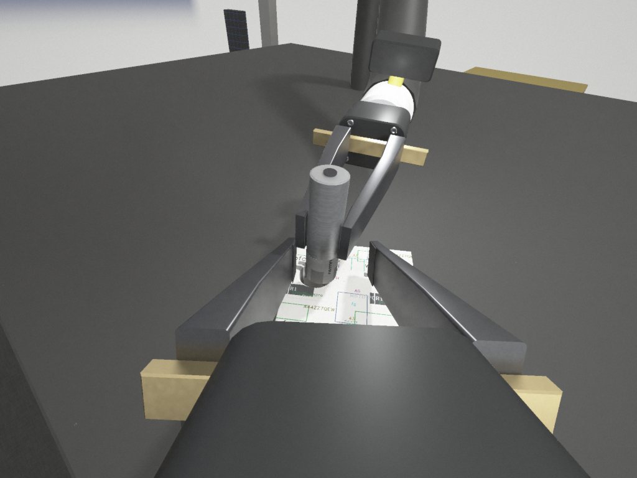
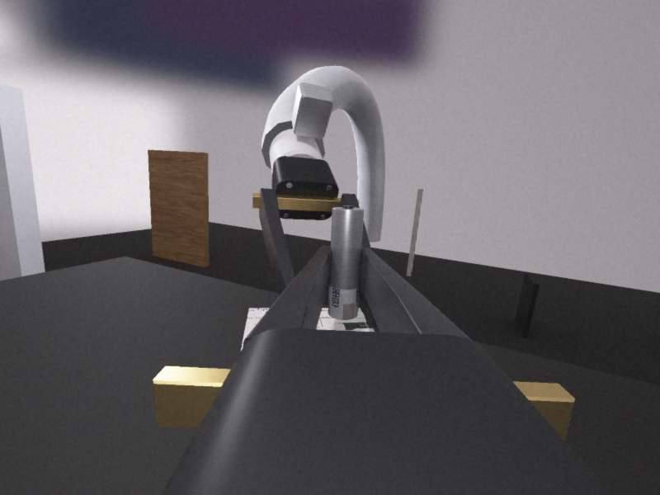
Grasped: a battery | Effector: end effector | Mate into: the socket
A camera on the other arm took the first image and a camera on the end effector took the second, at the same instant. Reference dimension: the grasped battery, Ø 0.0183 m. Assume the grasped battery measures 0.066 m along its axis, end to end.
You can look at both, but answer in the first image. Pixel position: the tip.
[320, 272]
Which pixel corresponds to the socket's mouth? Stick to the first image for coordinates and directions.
[315, 273]
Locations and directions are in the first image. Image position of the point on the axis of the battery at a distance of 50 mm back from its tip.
[327, 201]
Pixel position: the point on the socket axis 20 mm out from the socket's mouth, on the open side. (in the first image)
[316, 250]
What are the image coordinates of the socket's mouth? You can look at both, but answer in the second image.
[350, 336]
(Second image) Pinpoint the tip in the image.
[342, 313]
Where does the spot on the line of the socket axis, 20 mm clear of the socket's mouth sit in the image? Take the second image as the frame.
[354, 305]
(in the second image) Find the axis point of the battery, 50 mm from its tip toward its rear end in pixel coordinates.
[346, 234]
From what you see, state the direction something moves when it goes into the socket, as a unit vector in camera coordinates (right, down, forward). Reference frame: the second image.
[-0.08, 0.97, 0.21]
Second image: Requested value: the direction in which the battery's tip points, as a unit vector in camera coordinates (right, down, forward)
[-0.04, 0.98, 0.21]
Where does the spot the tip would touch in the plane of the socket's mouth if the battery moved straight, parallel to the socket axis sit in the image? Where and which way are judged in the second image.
[341, 329]
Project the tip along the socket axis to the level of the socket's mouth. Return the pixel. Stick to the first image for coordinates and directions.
[320, 284]
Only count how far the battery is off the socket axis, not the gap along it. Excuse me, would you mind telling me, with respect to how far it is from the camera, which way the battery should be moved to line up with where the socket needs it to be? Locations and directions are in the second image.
Nearer the camera
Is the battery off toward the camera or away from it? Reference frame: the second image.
away
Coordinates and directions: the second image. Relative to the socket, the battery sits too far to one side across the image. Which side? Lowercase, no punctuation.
left
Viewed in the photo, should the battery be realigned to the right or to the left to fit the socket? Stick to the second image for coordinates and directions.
Right
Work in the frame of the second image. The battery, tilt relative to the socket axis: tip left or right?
right
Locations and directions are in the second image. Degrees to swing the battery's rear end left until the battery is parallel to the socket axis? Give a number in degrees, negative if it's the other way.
-2
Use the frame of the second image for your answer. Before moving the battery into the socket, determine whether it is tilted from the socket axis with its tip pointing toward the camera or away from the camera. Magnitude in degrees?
0°
